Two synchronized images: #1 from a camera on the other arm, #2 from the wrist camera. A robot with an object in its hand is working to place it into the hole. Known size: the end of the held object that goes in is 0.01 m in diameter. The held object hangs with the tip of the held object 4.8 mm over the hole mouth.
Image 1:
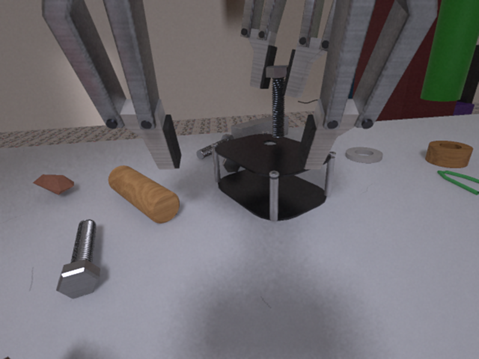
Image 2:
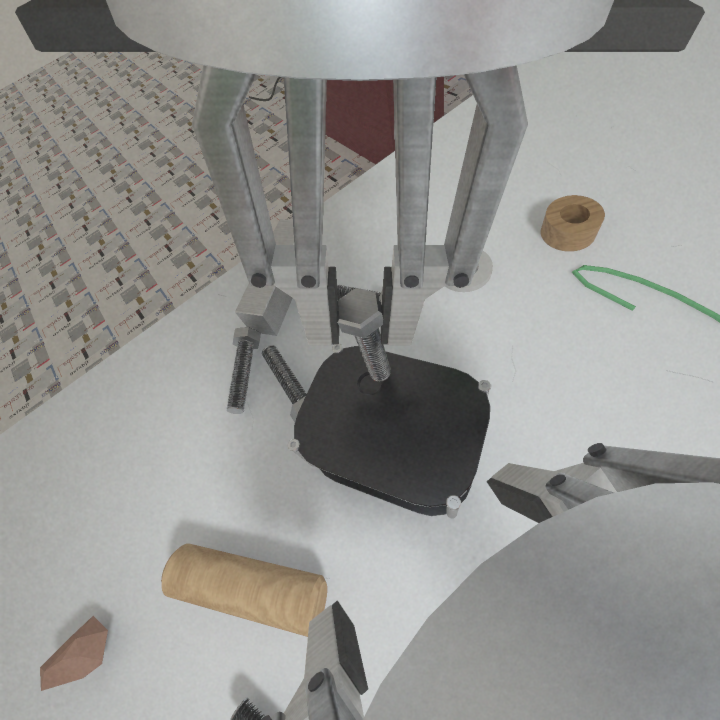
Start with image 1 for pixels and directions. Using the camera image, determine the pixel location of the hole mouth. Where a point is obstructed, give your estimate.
(270, 142)
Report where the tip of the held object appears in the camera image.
(278, 136)
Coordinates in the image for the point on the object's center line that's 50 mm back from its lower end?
(278, 68)
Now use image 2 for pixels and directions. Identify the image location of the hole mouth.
(370, 383)
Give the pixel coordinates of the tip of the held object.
(380, 372)
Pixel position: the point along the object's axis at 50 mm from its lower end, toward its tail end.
(358, 309)
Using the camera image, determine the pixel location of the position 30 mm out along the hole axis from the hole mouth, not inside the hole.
(358, 352)
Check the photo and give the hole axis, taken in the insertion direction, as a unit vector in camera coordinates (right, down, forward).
[0.18, 0.47, 0.87]
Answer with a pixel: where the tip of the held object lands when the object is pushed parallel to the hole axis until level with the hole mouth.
(381, 376)
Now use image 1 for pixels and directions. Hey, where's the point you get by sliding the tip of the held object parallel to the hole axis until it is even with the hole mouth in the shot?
(278, 142)
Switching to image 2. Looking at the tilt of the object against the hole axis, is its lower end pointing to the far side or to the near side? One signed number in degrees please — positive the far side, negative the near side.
-1
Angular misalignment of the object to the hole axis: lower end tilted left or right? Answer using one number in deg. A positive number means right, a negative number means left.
+1
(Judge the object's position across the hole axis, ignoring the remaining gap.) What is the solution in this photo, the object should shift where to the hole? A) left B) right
A
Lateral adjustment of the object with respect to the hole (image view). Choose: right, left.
Left
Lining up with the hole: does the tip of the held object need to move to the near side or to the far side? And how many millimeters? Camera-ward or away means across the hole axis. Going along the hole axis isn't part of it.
near side, 1 mm
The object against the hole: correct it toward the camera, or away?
toward the camera
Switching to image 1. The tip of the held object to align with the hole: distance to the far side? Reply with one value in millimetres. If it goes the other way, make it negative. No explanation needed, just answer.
0
